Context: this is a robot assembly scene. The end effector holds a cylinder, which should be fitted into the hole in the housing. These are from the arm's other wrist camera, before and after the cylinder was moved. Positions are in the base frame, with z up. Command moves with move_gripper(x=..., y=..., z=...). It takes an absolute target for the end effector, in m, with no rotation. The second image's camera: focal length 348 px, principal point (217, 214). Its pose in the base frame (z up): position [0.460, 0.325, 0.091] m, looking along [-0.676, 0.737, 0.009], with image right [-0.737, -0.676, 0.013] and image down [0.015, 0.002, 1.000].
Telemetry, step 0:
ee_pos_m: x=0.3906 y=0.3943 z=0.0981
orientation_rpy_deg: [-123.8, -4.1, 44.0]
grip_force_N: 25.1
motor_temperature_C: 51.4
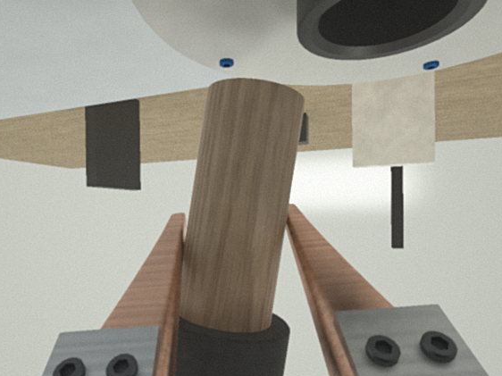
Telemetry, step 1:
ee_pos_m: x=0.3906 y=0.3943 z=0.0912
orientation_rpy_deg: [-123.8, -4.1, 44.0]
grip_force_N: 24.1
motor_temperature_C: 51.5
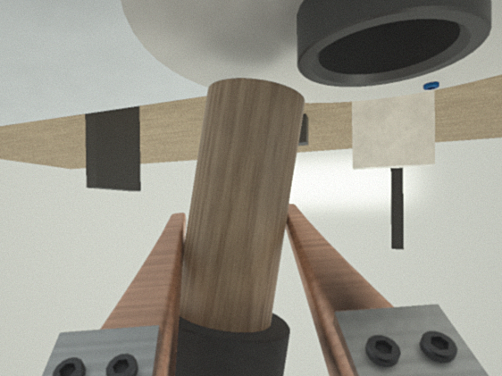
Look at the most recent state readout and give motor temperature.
51.5 C

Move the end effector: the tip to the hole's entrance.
move_gripper(x=0.3844, y=0.3645, z=0.0890)
